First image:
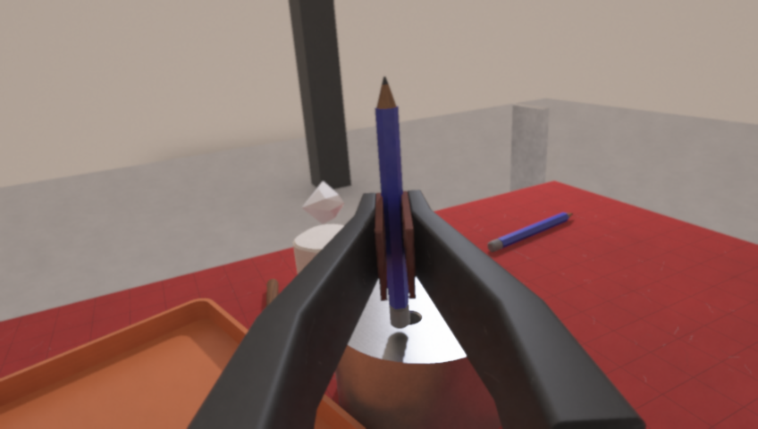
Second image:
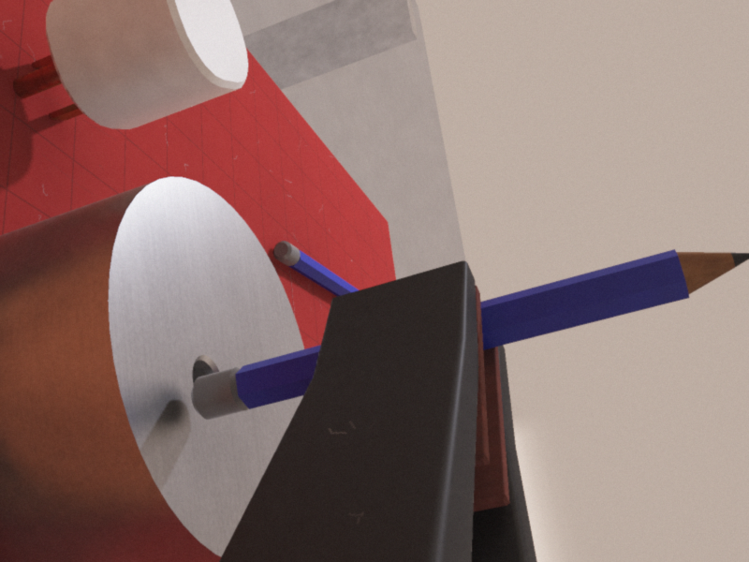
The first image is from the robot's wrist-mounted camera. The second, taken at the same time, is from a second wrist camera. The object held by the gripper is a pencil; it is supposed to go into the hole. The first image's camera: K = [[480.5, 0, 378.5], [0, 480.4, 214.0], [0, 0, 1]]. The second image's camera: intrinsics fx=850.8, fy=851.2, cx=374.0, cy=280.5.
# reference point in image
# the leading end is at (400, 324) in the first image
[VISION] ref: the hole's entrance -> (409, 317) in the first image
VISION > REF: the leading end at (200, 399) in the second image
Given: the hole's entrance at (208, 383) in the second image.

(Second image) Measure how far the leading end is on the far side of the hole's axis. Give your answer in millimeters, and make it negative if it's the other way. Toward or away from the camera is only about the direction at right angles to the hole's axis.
-8.6
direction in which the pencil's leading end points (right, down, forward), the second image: [-0.92, 0.27, 0.28]
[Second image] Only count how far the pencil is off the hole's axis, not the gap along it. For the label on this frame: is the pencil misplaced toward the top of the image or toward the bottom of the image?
Bottom
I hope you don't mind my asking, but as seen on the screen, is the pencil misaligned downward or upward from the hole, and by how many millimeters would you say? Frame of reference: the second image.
Downward, 2.3 mm
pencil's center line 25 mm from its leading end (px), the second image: (330, 365)
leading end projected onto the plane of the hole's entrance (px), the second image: (188, 402)
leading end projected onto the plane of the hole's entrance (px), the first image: (400, 329)
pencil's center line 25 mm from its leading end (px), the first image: (396, 266)
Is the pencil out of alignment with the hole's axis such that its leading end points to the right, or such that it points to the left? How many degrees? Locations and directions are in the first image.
0°
